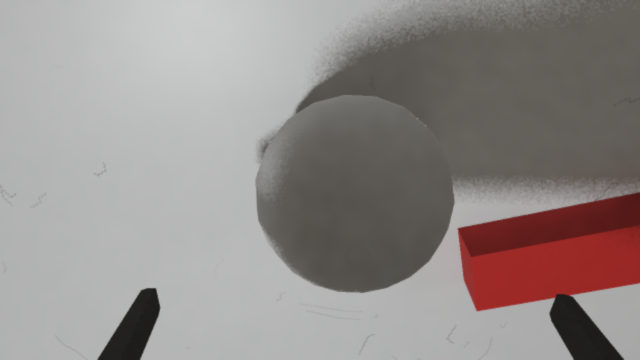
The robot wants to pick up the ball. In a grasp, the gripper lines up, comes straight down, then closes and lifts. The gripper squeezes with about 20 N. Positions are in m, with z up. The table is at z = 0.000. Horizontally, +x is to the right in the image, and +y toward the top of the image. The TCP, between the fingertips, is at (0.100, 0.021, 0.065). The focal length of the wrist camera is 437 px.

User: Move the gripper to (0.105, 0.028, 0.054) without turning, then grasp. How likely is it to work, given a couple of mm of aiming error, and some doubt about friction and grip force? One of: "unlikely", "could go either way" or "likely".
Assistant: unlikely
